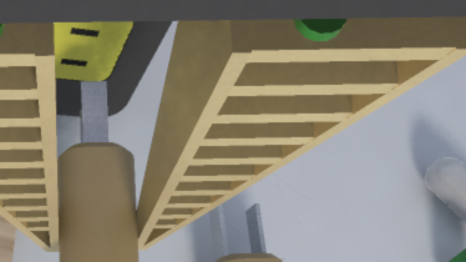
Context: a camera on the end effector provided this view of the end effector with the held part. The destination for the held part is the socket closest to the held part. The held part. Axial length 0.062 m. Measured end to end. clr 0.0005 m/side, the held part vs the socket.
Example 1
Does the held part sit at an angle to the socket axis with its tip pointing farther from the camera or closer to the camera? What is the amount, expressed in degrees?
0 degrees
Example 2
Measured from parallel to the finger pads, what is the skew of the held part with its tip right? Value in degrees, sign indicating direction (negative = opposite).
0
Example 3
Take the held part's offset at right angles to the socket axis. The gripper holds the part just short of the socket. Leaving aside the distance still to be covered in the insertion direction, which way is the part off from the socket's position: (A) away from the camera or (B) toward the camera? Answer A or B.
B
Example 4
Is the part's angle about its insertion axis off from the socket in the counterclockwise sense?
Yes.
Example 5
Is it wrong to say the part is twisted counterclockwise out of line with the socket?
No
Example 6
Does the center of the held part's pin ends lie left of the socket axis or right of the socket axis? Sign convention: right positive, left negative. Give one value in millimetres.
3.1
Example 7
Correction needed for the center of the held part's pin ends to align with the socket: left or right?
left
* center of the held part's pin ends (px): (92, 96)
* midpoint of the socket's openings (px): (79, 48)
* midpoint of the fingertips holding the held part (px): (95, 241)
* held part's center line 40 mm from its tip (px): (97, 242)
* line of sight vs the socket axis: 54 degrees
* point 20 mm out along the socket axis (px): (81, 116)
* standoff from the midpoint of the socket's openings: 14.9 mm
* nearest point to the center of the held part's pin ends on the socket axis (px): (80, 99)
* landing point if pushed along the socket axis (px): (90, 44)
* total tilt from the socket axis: 0 degrees
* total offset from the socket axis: 3.3 mm
